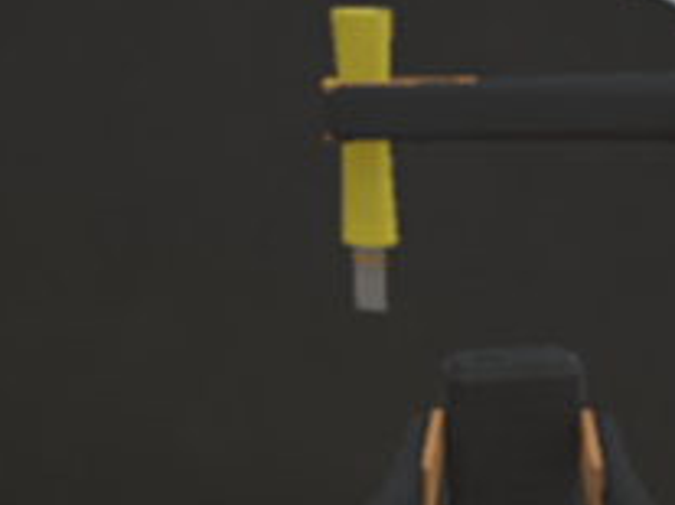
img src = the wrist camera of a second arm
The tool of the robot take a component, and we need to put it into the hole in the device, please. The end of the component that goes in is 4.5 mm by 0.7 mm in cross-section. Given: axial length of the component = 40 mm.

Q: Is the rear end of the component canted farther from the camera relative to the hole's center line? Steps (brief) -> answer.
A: If it were straight, the component would be seen about 75° from end-on
It's seen about 69° from end-on
Its rear end leans 75 - 69 = 6° closer to the camera, so its tip points farther from the camera
Final answer: no
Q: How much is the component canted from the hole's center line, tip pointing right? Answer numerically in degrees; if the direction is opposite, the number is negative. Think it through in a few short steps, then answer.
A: Tip at (372, 308)
30 mm back along its center line: (364, 94)
If it were straight, that would be at (361, 92)
The difference has a component of 3.5 px right
At about 7.6 px/mm, that's 3.5 / 7.6 = 0.5 mm
Its rear end leans asin(0.5 / 30) = 1° that way, so its tip points left
Final answer: -1
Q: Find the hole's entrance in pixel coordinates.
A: (488, 358)
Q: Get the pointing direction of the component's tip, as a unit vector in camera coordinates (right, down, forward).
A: [-0.02, 0.92, 0.40]
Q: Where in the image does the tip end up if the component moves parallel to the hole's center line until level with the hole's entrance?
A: (374, 363)
